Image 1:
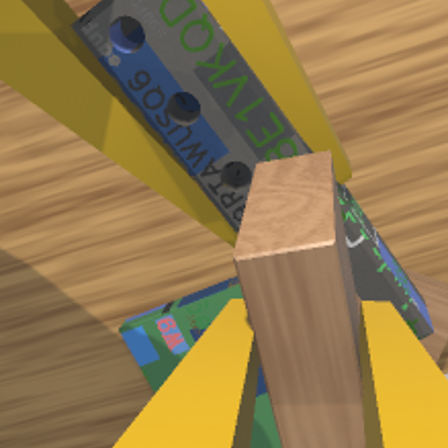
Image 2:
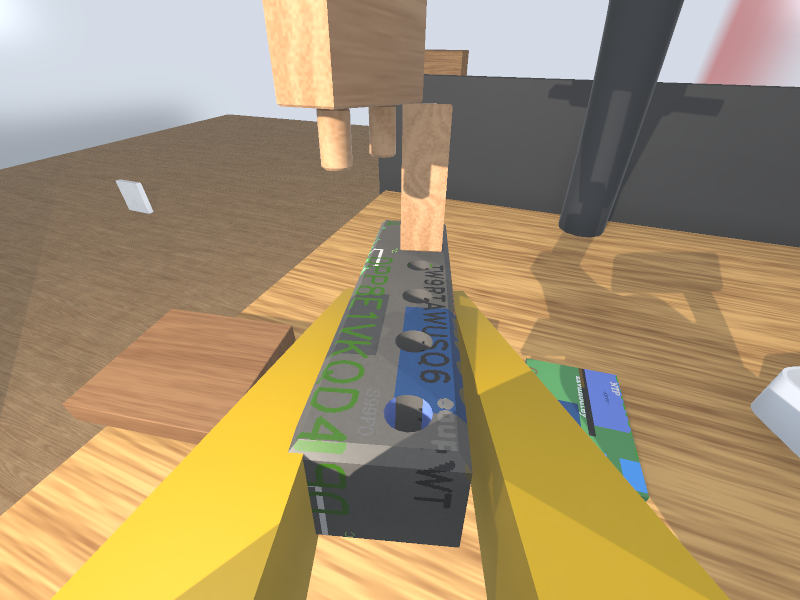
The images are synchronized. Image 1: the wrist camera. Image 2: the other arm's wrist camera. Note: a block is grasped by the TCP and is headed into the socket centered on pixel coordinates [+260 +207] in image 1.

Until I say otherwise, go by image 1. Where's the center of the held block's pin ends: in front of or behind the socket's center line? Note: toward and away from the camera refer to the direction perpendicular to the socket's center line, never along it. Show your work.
Image 1: tip at [312, 225], socket at [260, 207]
Image 2: tip at [362, 161], socket at [418, 279]
Let g be the gap along the axis, d the offset away from image 1's camera, and s the offset to the right in image 1
s ≈ 11.1 mm
In image 1 it looks 2.0 mm out along the axis: 0.37 g + 0.93 d - 0.08 s = 2.0
In image 2 it looks 25.7 mm out along the axis: 0.9 g + 0.34 d + 0.27 s = 25.7
Solving: g = 28.3 mm, d = -8.2 mm
=> In front

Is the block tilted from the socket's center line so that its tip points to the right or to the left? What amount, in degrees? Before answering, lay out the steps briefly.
Tip at [312, 225]
50 mm back along its center line: [309, 363]
If it were straight, that would be at [319, 372]
The difference has a component of 10.0 px to the left
At about 7.55 px/mm, that's 10.0 / 7.55 = 1.3 mm
Its back end leans asin(1.3 / 50) = 1° that way, so its tip points to the right
=> Right, 1°

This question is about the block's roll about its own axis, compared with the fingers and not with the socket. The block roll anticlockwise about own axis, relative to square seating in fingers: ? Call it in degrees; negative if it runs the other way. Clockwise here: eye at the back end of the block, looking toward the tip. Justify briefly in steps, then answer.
Across its tip, its midline runs from [296, 227] to [328, 222]
Square in the fingers, that would run from [296, 224] to [328, 225]
So it's rolled about 12° anticlockwise
=> 12

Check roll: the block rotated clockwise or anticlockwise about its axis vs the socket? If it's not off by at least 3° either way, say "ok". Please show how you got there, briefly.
Across its tip, its midline runs from [296, 227] to [328, 222]
Matched to the socket, that would run from [299, 233] to [325, 216]
So it's rolled about 24° clockwise
=> Clockwise
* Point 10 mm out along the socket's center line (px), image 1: [257, 224]
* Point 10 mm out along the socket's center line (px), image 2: [420, 242]
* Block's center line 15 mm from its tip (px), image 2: [359, 83]
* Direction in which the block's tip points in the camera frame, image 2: [-0.02, 0.86, 0.52]
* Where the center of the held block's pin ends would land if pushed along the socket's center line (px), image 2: [365, 276]
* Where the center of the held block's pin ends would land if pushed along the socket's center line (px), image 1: [310, 176]
